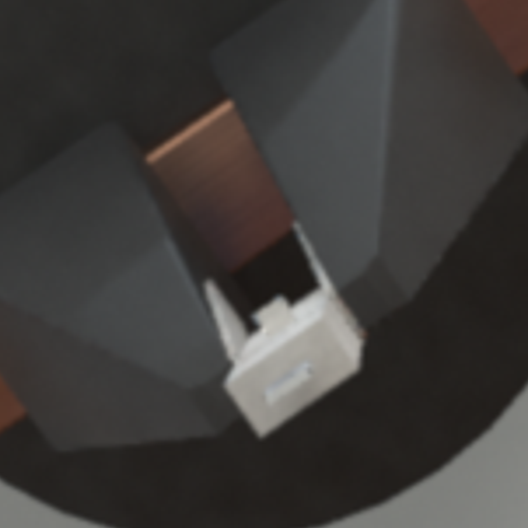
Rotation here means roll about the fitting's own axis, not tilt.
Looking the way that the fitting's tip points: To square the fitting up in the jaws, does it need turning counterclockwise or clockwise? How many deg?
0°
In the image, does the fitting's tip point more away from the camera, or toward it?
toward
